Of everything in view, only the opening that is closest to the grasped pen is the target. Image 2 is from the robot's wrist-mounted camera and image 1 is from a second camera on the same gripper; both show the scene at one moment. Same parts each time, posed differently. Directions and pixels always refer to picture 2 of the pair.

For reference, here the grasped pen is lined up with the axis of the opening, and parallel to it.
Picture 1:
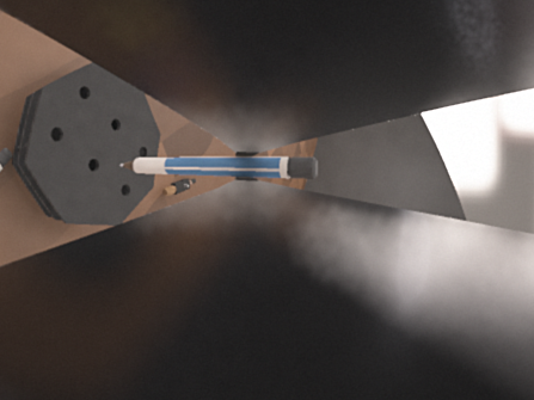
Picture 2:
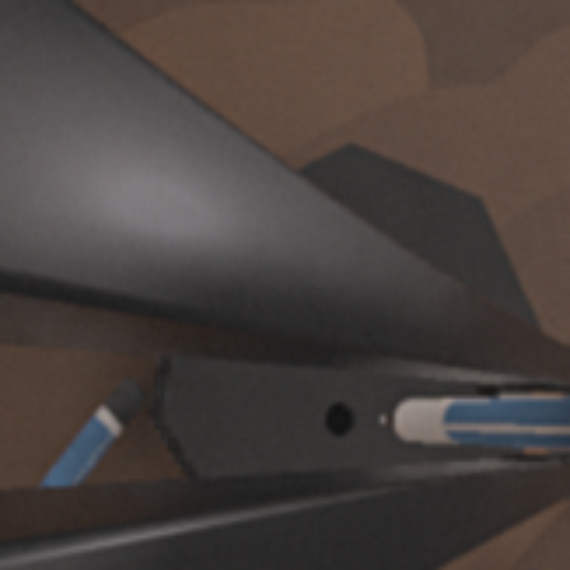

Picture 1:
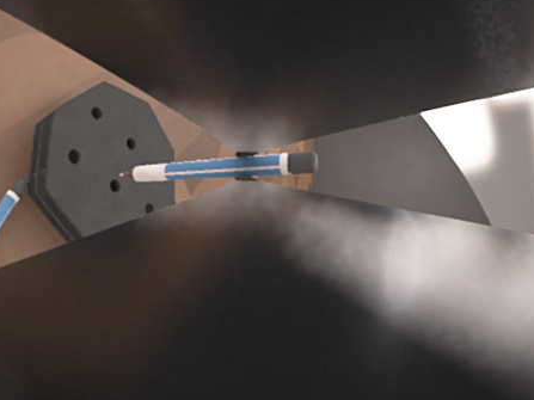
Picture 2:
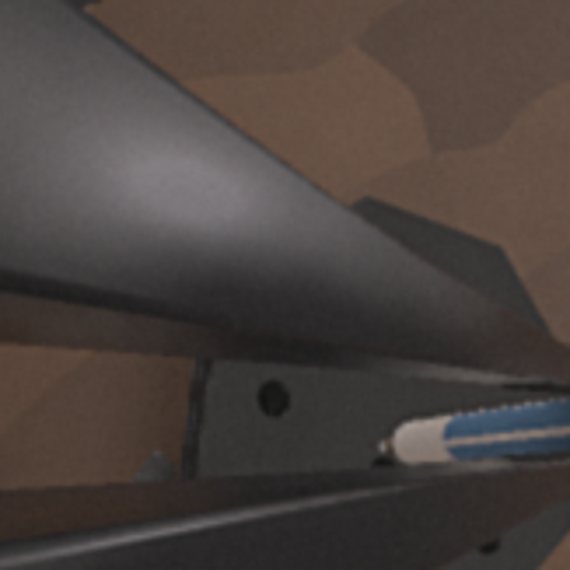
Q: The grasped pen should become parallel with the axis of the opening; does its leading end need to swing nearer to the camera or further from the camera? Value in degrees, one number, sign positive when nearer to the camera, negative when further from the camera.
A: 2

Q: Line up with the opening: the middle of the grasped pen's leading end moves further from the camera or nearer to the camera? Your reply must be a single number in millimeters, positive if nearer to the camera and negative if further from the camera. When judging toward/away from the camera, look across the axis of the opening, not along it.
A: -5.1

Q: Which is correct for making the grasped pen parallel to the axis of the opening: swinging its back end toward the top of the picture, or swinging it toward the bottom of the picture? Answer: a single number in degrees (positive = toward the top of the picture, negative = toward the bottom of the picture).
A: 6

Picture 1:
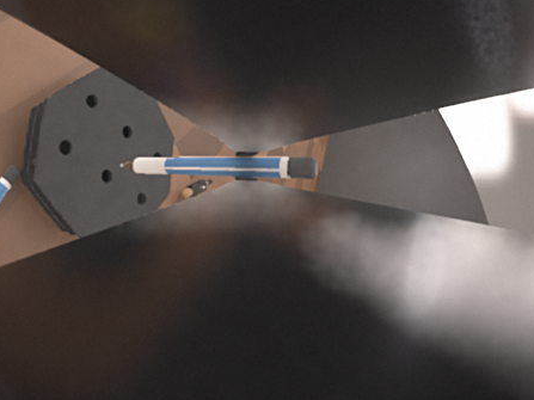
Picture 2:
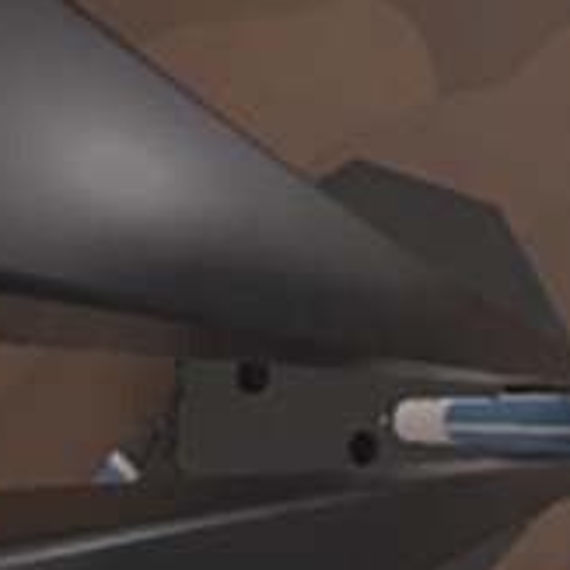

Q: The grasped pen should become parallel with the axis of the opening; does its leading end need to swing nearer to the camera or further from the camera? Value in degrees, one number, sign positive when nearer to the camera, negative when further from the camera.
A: -3

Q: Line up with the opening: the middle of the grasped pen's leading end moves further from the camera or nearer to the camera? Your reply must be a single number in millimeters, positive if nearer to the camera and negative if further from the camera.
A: -1.0

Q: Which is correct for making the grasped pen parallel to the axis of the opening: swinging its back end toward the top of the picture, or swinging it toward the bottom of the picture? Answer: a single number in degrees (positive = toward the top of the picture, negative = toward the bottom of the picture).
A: 2

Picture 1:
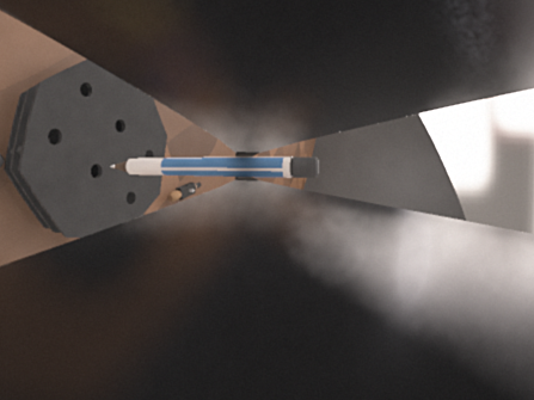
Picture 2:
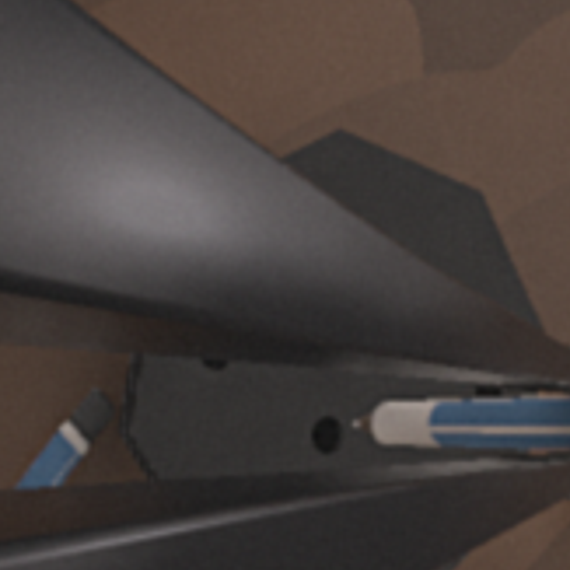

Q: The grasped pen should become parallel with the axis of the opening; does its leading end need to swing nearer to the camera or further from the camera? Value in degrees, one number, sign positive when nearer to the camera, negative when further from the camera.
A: -4

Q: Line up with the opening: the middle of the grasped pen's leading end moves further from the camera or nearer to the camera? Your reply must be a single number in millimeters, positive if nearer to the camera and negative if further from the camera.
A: 2.1

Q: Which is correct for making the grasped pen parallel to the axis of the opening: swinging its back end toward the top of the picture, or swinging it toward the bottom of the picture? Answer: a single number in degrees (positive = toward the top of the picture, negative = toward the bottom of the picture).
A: -1

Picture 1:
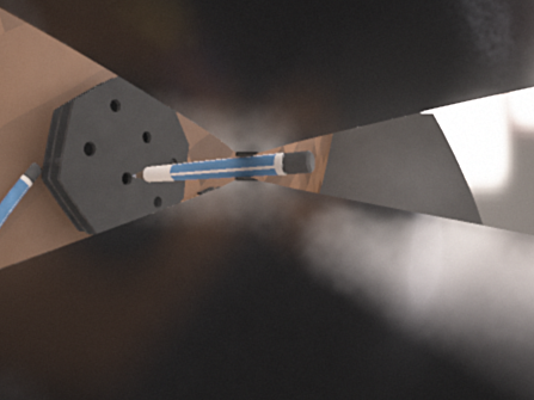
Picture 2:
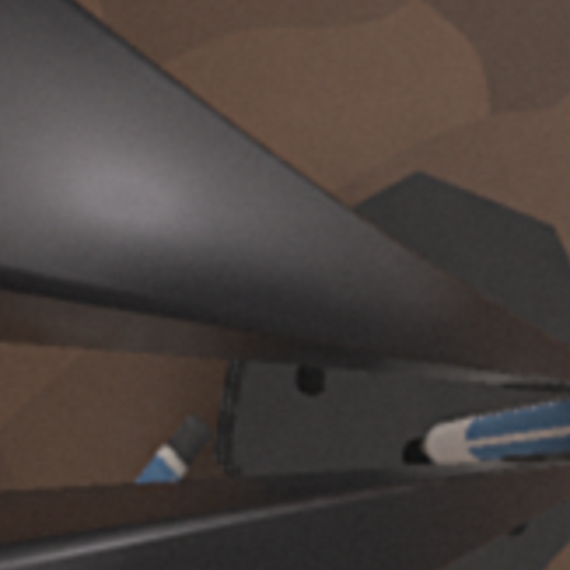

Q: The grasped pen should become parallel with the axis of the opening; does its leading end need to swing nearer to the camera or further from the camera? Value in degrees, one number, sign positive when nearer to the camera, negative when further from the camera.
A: 5

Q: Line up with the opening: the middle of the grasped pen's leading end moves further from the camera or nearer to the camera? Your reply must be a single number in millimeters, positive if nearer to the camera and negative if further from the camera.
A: -4.2

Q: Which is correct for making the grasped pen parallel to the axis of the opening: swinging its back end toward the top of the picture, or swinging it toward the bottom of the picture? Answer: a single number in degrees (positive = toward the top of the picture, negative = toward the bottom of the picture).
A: -3
